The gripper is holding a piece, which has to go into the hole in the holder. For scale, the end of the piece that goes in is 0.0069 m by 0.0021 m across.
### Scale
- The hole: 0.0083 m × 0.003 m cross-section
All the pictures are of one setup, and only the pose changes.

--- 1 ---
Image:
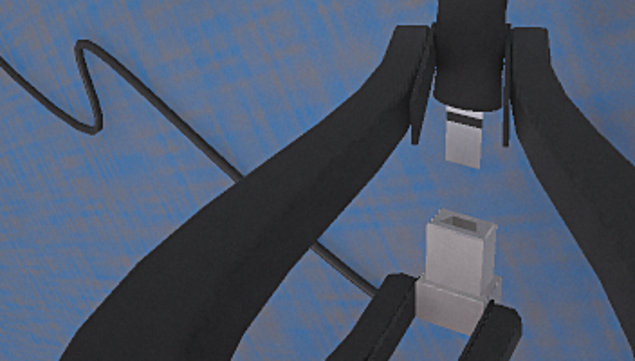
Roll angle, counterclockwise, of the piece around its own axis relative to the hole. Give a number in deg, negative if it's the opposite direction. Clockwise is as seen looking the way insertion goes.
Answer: 0
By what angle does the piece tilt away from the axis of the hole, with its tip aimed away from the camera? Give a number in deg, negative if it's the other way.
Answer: 0
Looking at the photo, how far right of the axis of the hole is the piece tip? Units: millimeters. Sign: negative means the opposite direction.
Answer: 0.0
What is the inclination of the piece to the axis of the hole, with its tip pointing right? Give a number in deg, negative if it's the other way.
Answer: 0

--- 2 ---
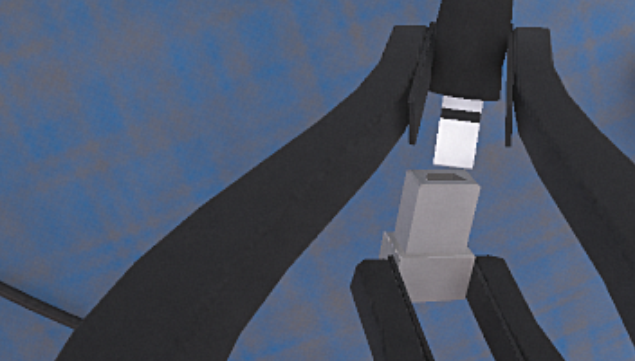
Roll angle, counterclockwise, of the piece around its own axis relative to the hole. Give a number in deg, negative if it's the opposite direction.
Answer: -20
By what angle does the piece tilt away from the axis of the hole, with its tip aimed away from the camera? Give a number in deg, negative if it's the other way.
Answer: -7
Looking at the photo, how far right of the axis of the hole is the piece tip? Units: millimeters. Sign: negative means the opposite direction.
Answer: 1.0
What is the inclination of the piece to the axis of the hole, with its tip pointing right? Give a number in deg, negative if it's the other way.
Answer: 4

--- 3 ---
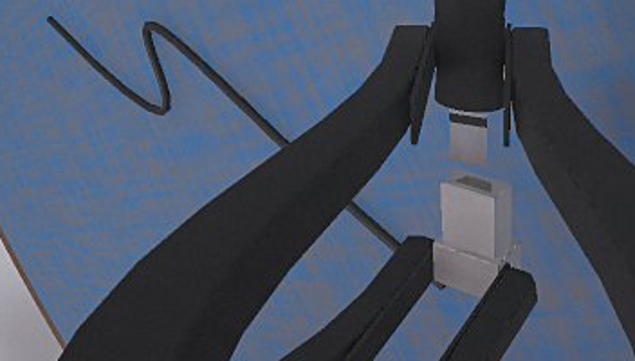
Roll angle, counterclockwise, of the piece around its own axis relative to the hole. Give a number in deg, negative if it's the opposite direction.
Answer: 14
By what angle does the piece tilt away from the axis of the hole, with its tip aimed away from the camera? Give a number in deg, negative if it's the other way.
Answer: 3
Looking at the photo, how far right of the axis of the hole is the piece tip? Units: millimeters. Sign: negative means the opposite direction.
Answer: -1.0
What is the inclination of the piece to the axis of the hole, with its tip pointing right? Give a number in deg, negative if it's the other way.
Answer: -1

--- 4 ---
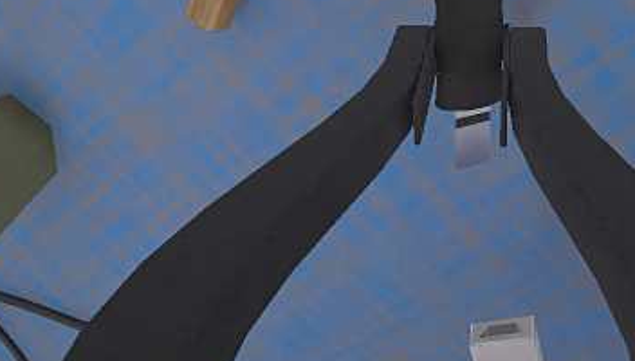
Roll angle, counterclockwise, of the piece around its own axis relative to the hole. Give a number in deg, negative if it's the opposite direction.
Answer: 32
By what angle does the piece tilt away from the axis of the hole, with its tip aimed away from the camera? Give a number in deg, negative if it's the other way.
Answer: 3
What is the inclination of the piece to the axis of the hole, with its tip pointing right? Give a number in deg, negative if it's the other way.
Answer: -11

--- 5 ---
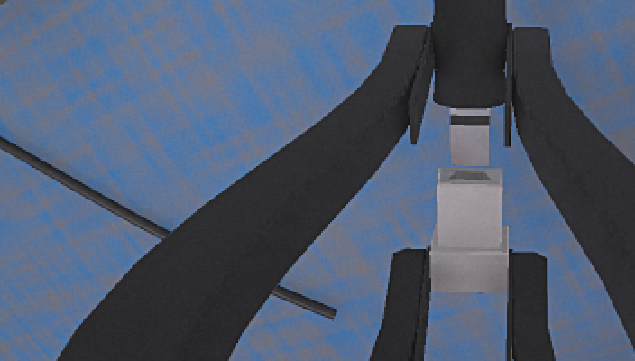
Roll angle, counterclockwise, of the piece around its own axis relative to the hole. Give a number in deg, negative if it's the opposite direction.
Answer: 0
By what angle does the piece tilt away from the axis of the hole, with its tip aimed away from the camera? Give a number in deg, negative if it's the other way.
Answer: 0
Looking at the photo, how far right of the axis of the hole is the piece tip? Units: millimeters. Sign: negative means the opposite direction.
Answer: 0.0
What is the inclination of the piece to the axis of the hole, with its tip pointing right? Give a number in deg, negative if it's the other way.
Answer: 0
